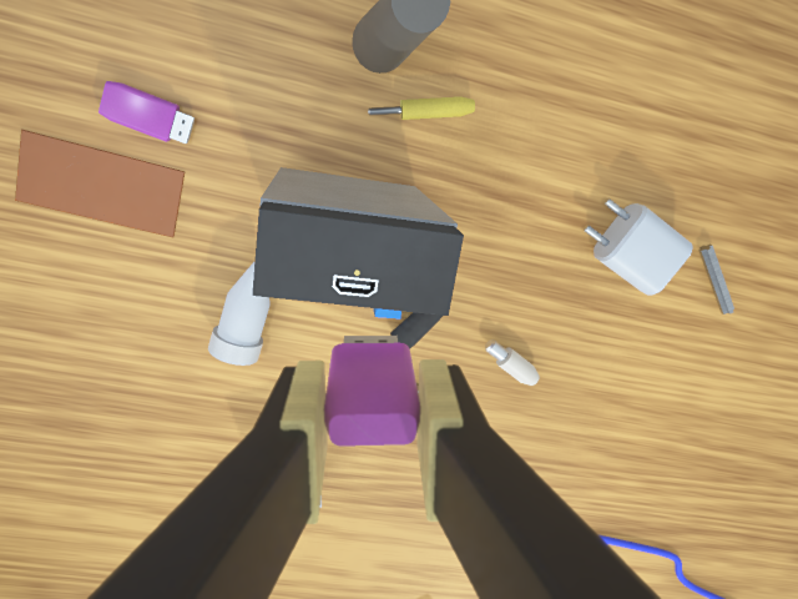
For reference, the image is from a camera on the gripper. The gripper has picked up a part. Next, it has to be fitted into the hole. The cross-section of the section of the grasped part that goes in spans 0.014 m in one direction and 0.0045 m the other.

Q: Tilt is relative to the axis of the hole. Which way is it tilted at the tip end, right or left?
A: right
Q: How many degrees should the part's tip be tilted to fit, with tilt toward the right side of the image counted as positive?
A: -4°
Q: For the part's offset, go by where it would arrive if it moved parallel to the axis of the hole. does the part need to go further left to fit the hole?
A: yes
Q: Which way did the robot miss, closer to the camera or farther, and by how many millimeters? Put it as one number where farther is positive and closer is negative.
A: -3.1 mm
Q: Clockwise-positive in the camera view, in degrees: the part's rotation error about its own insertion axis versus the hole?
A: -8°
